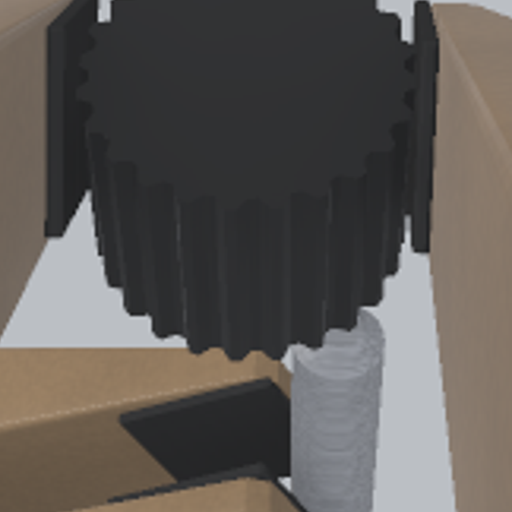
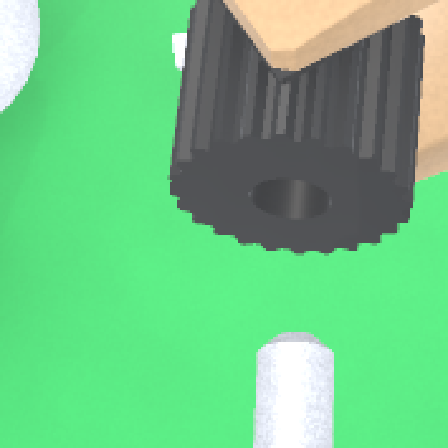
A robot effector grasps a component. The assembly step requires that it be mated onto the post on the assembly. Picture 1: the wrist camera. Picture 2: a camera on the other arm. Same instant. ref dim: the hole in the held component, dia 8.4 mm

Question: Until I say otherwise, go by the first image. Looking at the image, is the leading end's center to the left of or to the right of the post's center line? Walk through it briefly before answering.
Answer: Leading end at (251, 227), post at (339, 326)
Gap along the axis ≈ 12.3 mm
Pushed straight on, it lands at (252, 317)
Its miss has a component of 86.7 px to the left
Scale that way ≈ 11.58 px/mm
Offset = 86.7 / 11.58 = 7.5 mm
=> left
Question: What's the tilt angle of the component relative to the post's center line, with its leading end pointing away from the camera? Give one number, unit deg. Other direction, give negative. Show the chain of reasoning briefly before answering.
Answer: Leading end at (251, 227)
10 mm back along its center line: (249, 152)
If it were straight, that would be at (249, 146)
The difference has a component of 6.0 px nearer to the camera
At about 9.73 px/mm, that's 6.0 / 9.73 = 0.6 mm
Its back end leans asin(0.6 / 10) = 3° that way, so its leading end points further from the camera
=> 3
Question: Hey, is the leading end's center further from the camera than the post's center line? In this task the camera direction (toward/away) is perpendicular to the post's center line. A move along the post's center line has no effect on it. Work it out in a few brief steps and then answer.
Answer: The first image: leading end at (251, 227), post at (339, 326)
The second image: leading end at (290, 199), post at (296, 338)
Let g be the gap along the axis, d the offset away from the first image's camera, and s the offset to the right in the first image
s ≈ -7.5 mm
In the first image it looks 7.6 mm out along the axis: 0.58 g + 0.81 d + 0.03 s = 7.6
In the second image it looks 14.2 mm out along the axis: 0.92 g - 0.01 d - 0.38 s = 14.2
Solving: g = 12.3 mm, d = 0.8 mm
=> yes
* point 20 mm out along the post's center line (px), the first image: (345, 175)
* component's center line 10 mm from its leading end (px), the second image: (299, 113)
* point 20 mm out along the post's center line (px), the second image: (301, 168)
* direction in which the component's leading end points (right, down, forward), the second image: [-0.08, 0.96, -0.28]
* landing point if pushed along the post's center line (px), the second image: (287, 309)
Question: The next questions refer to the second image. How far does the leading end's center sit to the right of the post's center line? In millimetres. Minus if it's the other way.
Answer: -1.0
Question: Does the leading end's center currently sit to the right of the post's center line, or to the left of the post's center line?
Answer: left
